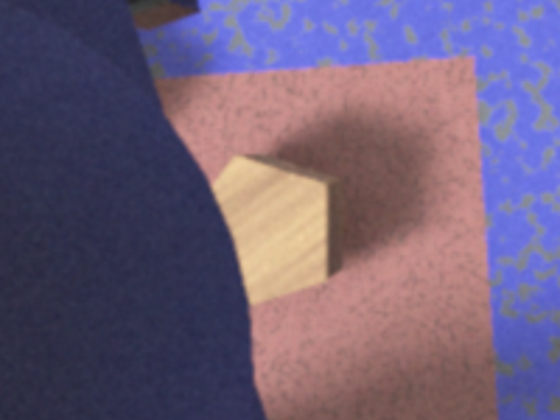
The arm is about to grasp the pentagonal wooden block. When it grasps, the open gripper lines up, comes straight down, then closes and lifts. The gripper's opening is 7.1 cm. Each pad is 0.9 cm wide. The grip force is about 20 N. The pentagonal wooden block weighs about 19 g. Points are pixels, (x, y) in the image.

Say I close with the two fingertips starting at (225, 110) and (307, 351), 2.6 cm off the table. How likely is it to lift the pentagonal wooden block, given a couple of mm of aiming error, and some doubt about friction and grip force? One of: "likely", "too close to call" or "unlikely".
too close to call
